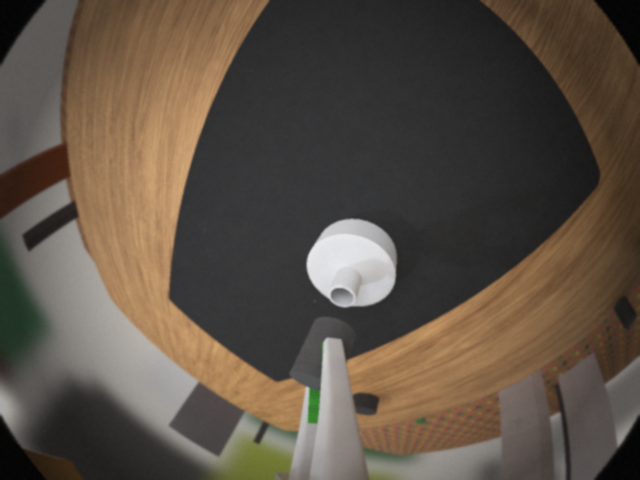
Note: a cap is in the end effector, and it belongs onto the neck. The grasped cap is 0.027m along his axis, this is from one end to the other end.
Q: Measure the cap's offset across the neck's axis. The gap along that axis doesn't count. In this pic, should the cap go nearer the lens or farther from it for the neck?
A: Nearer

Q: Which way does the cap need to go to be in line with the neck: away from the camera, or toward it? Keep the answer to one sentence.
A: It needs to go toward the camera.

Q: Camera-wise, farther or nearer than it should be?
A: Farther

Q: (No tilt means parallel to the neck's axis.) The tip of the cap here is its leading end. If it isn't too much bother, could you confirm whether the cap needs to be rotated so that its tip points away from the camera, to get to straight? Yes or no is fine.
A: Yes

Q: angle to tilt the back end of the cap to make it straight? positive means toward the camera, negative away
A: +5.6°

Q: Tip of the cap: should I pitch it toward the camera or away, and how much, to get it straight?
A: Away, 5.6°

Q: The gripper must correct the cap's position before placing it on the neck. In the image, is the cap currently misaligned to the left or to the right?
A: To the right
